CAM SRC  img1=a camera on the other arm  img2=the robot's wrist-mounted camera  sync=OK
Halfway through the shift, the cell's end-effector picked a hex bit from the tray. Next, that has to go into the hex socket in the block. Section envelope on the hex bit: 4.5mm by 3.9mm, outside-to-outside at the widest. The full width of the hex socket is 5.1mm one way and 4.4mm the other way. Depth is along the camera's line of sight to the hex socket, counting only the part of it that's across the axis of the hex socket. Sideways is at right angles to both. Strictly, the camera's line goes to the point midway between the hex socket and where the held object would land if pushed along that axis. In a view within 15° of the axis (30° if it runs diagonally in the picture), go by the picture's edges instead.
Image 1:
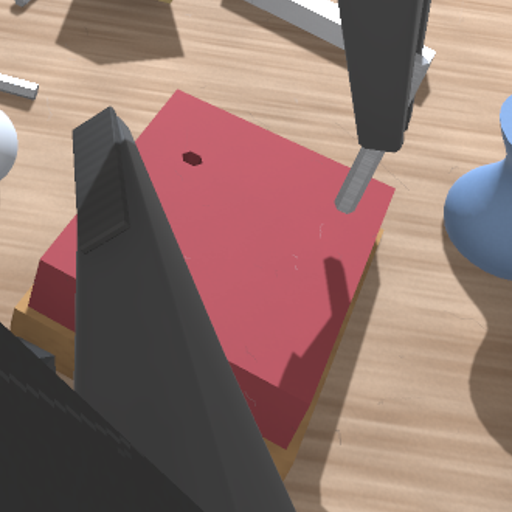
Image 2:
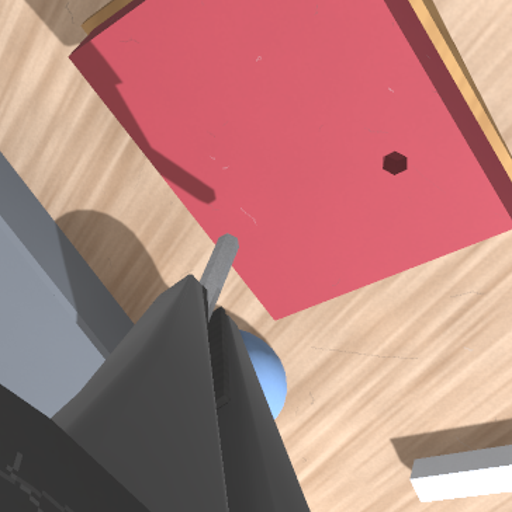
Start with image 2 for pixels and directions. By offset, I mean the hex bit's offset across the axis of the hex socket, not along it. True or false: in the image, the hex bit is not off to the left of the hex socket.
False

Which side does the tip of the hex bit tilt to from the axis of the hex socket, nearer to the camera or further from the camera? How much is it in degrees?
Nearer, 1°

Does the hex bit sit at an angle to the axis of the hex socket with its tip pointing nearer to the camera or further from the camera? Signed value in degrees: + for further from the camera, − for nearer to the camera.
-1

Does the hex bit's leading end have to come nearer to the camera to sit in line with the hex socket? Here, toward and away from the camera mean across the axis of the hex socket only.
Yes

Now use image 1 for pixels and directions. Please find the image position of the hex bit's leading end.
(343, 207)

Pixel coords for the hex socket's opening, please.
(192, 158)

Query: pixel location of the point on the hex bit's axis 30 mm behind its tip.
(401, 94)

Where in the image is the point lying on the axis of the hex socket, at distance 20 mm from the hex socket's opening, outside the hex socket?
(216, 88)

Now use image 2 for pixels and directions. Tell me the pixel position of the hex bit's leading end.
(229, 241)

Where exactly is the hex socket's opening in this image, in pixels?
(394, 163)

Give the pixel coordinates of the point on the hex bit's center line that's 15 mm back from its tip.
(209, 288)

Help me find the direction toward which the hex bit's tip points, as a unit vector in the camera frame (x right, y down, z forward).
[0.27, -0.65, 0.71]

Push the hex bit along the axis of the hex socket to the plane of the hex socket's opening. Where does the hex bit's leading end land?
(239, 218)

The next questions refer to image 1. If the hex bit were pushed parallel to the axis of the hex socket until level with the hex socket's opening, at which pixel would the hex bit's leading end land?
(329, 236)

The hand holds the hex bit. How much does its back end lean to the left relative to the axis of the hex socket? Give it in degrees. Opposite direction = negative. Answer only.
-1
